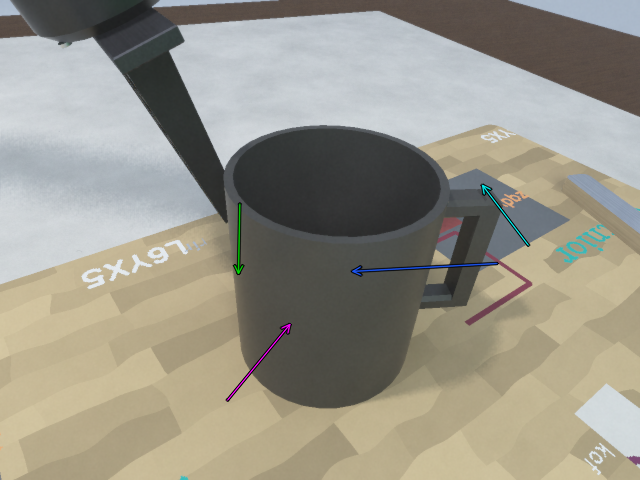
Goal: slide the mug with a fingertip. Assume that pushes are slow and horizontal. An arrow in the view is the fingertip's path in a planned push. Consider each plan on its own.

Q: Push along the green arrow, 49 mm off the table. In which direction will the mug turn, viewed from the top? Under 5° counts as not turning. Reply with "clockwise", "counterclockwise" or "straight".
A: counterclockwise

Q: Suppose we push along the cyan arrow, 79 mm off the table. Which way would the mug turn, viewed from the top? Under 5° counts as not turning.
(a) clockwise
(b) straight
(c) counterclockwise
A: c
